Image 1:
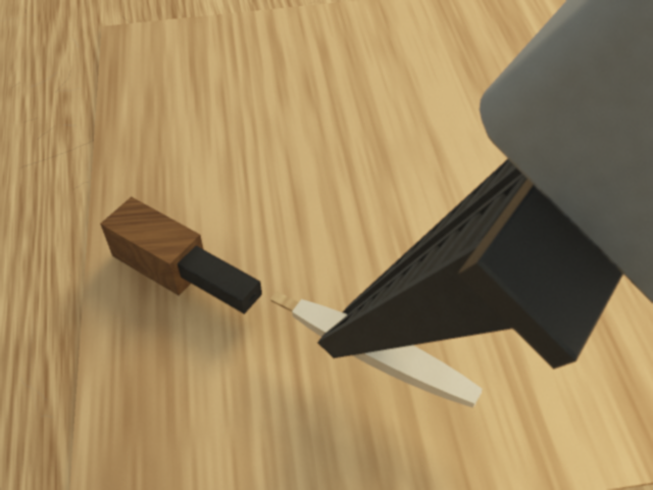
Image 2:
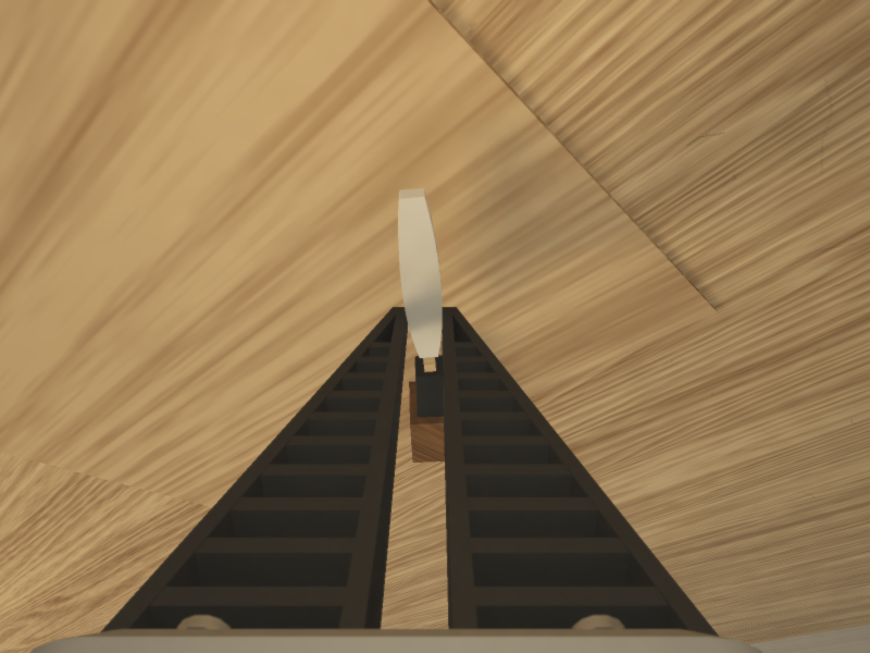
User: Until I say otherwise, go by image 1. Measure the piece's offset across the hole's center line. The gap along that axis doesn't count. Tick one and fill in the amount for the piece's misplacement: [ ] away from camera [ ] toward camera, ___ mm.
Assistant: Toward camera, 6.7 mm

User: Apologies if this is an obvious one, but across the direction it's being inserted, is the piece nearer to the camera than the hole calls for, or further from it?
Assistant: nearer

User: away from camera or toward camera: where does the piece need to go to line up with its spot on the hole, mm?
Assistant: away from camera, 6.7 mm

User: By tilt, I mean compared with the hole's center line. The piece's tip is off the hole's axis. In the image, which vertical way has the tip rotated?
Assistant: Down

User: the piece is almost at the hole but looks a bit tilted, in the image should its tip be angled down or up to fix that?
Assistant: its tip should be angled up.

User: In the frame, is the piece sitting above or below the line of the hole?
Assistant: Above
